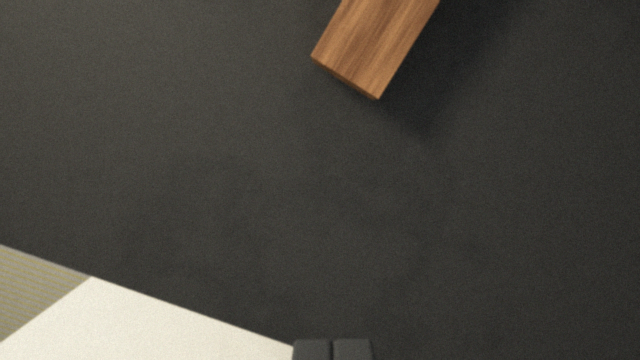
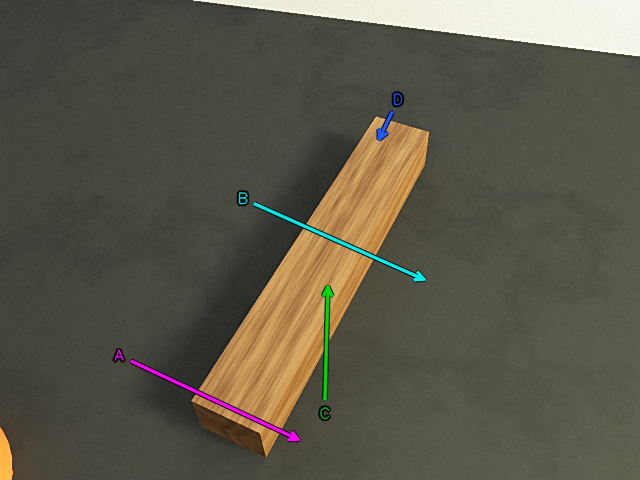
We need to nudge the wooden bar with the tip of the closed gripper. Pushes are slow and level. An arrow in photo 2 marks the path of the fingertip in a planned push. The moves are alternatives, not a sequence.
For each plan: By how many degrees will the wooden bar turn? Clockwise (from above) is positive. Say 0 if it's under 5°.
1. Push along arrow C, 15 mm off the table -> 13
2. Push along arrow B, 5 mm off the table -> 41
